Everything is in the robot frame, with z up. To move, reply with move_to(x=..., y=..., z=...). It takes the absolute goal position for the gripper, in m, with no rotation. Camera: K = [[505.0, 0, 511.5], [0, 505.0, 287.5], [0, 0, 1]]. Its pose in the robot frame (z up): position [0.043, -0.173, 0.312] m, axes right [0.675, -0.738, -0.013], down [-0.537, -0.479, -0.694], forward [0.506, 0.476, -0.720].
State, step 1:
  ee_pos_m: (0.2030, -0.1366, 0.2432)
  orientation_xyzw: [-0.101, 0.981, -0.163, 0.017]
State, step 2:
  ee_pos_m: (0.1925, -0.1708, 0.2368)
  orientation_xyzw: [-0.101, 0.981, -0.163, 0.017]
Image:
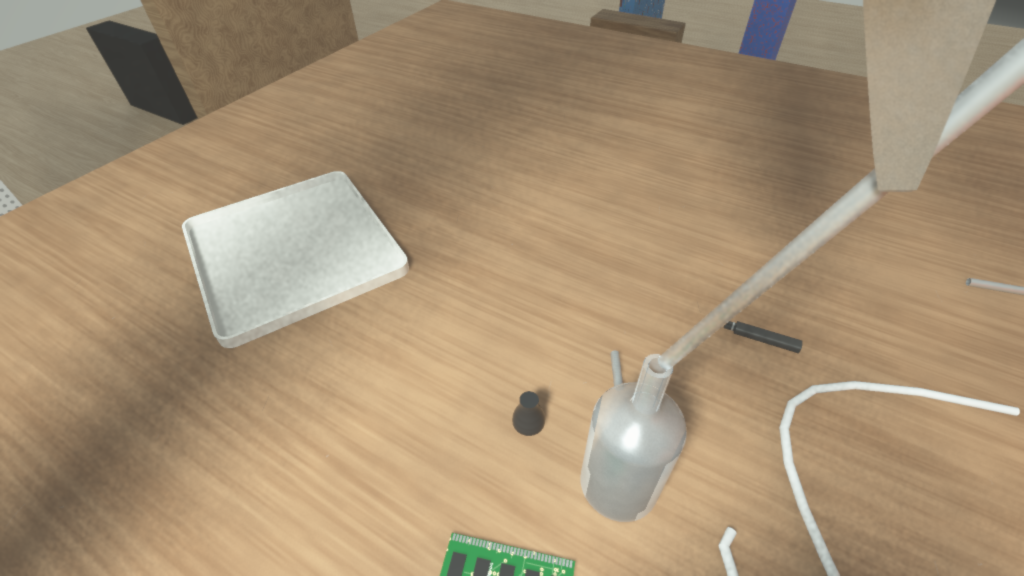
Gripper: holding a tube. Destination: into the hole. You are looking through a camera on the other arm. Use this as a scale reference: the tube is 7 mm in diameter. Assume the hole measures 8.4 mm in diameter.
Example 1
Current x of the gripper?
0.1925 m
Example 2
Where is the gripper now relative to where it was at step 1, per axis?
(-0.0105, -0.0342, -0.0064)
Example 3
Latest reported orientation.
[-0.101, 0.981, -0.163, 0.017]
